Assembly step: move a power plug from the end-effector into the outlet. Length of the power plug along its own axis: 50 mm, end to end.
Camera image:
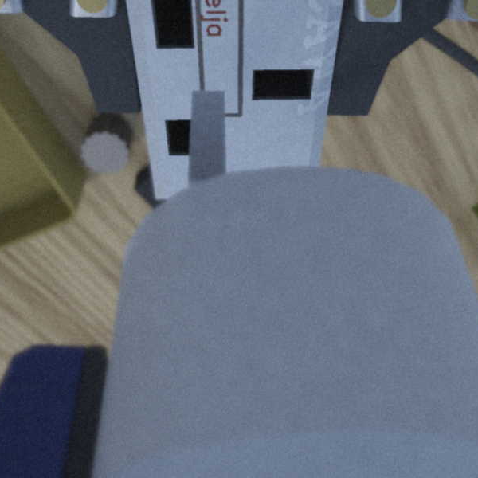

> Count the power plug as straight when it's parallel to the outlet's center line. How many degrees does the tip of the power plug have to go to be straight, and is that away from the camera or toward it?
3°, toward the camera

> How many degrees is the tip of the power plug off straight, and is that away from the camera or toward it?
3°, away from the camera

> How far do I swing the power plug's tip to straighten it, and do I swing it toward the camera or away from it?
3°, toward the camera

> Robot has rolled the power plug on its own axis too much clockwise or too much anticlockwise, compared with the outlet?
clockwise

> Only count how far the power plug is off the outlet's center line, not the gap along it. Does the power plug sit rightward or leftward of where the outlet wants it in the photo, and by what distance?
Rightward, 5 mm

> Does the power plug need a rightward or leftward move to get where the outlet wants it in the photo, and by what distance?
Leftward, 5 mm

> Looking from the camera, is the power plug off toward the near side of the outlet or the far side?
Far side
